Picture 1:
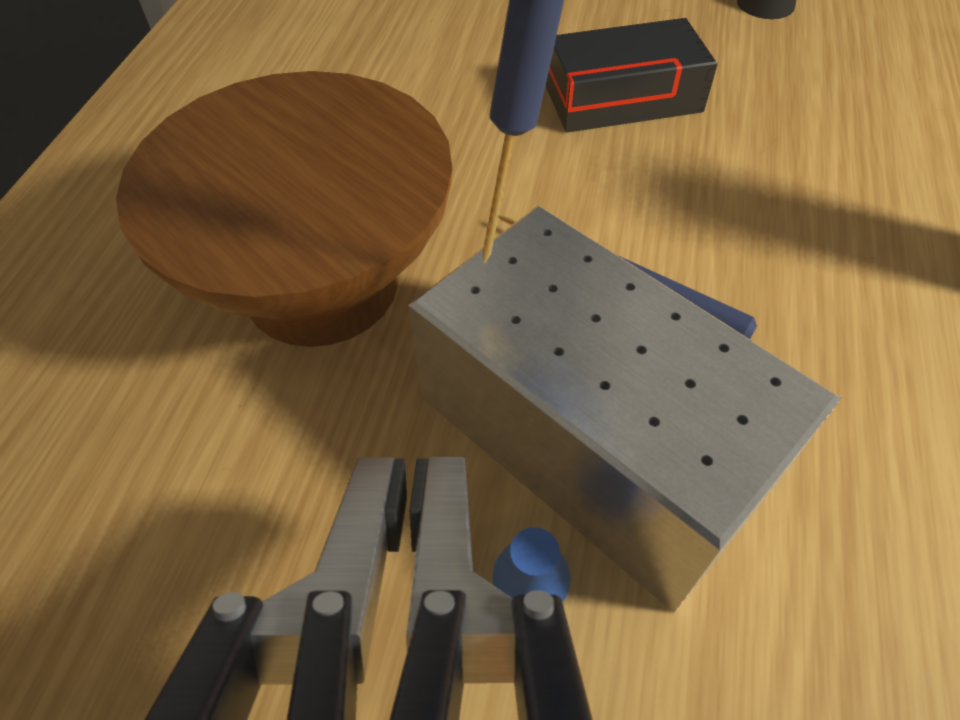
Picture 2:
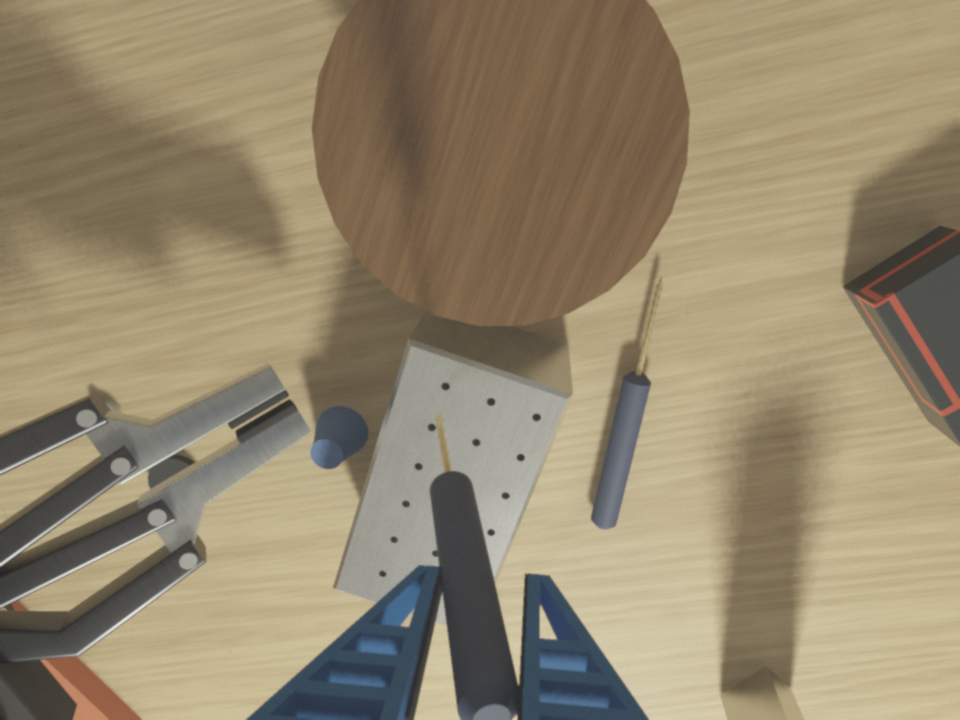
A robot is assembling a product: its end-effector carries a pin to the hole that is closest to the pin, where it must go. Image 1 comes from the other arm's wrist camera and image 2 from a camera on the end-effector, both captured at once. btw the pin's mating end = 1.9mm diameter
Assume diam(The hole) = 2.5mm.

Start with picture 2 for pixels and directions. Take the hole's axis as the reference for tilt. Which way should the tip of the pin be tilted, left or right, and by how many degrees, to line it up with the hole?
Right, 14 degrees

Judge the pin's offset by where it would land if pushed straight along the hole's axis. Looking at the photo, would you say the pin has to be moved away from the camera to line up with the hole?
No

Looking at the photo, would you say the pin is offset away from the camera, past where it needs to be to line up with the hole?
Yes

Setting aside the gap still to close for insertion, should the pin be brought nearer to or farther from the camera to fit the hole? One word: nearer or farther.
nearer
